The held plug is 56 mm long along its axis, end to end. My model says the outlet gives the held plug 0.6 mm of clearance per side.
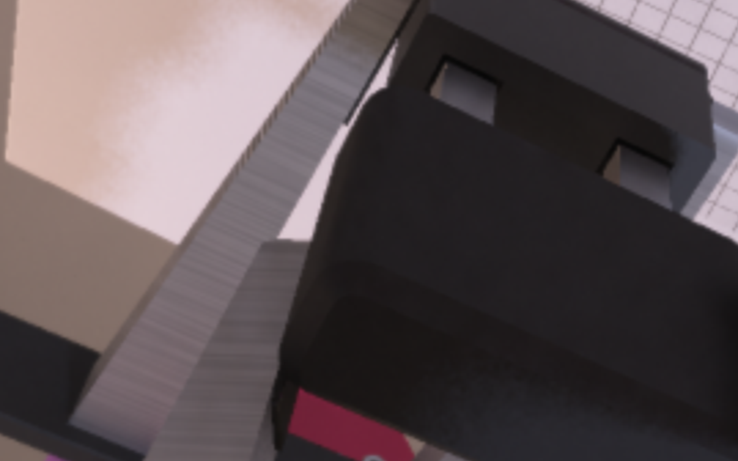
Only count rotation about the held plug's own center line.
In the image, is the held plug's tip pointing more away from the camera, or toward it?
away
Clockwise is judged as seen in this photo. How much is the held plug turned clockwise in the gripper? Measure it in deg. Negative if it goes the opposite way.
26.2
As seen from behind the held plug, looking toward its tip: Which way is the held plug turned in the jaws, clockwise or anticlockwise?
clockwise
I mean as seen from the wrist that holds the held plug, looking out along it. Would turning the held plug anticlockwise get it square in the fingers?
yes
